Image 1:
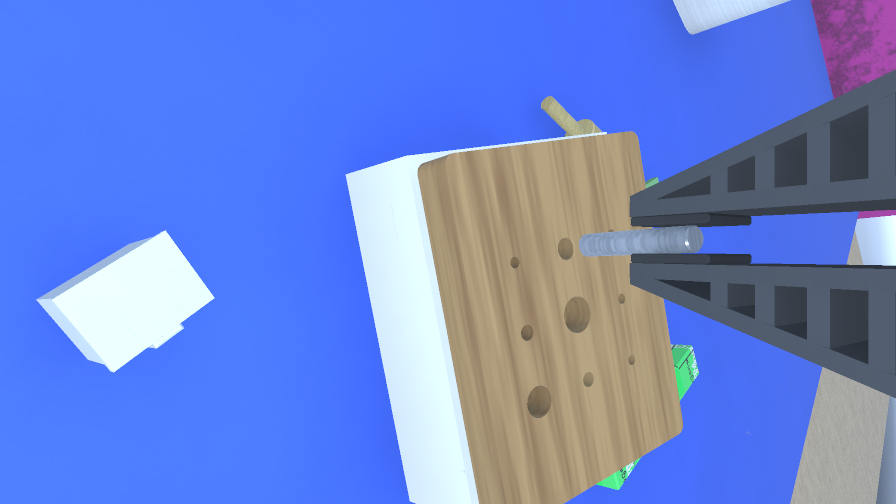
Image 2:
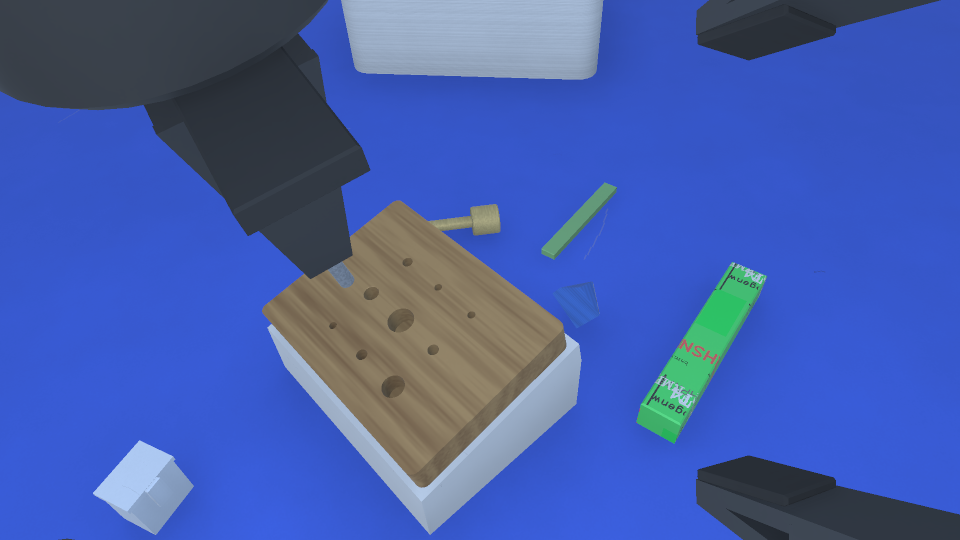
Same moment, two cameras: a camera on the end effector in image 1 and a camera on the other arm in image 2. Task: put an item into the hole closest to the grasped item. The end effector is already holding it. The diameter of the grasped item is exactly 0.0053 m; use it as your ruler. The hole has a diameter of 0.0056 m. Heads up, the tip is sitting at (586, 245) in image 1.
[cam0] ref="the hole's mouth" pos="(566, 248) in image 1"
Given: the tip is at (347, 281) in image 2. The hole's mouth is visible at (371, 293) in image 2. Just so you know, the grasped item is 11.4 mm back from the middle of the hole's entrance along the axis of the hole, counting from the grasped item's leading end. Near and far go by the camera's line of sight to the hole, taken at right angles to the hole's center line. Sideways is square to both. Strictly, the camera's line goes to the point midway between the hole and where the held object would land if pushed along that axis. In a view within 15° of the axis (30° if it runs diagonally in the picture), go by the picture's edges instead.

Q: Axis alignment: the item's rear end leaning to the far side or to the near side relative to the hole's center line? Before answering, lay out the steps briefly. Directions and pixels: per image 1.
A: If it were straight, the item would be seen about 47° from end-on
It's seen about 43° from end-on
Its rear end leans 47 - 43 = 4° to the near side, so its tip points to the far side
Final answer: near side

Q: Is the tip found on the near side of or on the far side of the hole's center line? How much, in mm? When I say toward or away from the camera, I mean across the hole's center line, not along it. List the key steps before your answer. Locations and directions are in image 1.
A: Image 1: tip at (586, 245), hole at (566, 248)
Image 2: tip at (347, 281), hole at (371, 293)
Let g be the gap along the axis, d the offset away from image 1's camera, and s the offset downward in image 1
s ≈ -0.5 mm
In image 1 it looks 4.6 mm out along the axis: 0.7 g + 0.71 d = 4.6
In image 2 it looks -4.9 mm across the axis (right is positive): 1.0 d + 0.08 s = -4.9
Solving: g = 11.5 mm, d = -4.9 mm
Final answer: 4.9 mm to the near side
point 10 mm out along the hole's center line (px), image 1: (596, 247)
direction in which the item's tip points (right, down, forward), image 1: [-0.48, 0.03, 0.88]
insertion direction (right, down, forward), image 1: [-0.53, 0.04, 0.85]
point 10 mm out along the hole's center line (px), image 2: (361, 277)
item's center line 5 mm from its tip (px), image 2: (341, 274)
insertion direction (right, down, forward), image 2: [0.19, 0.57, 0.80]
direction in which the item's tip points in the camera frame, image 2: [0.24, 0.54, 0.81]
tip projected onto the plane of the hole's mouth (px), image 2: (358, 299)
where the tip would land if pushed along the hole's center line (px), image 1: (552, 247)

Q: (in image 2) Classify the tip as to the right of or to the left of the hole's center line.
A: left

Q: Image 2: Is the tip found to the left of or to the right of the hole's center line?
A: left
